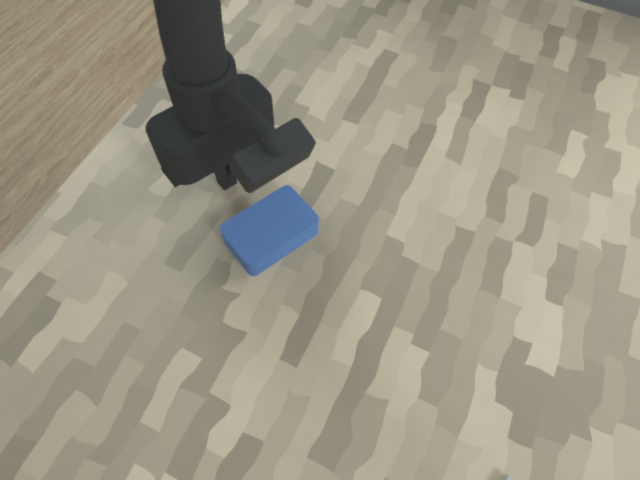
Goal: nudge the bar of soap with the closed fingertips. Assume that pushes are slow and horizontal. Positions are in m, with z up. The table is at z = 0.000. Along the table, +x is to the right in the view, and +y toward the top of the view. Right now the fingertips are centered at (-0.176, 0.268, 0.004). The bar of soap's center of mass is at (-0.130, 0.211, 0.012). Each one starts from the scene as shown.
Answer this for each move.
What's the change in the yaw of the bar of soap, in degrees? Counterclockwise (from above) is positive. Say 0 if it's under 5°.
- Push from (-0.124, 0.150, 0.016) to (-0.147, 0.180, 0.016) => -17
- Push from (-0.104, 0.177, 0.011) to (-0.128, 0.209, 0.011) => 0
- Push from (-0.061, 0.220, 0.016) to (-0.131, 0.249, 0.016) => 23
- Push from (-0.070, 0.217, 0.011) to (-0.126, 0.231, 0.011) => 33
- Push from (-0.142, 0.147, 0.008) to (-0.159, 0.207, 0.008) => -39
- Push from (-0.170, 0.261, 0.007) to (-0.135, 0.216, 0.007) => 0
